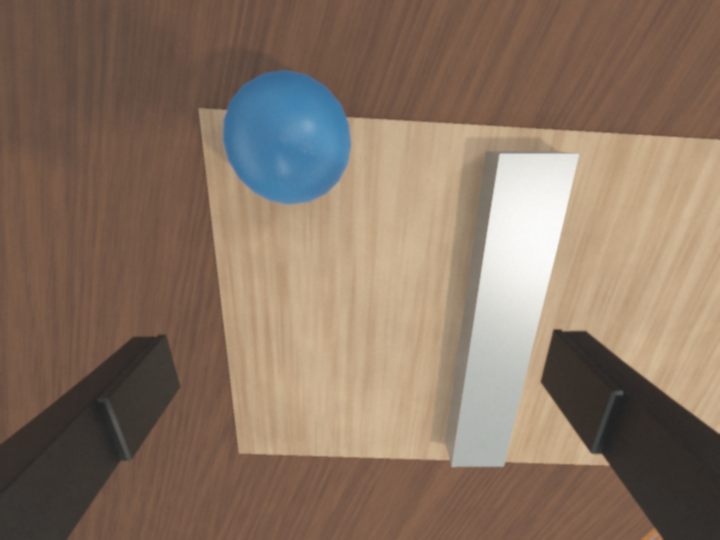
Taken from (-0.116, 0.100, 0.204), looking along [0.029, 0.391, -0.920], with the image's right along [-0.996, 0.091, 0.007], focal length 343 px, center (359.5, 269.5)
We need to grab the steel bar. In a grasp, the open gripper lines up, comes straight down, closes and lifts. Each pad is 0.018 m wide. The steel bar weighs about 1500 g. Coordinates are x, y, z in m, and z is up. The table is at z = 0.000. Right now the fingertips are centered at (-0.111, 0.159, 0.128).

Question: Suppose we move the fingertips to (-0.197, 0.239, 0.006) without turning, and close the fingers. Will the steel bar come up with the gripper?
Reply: Yes
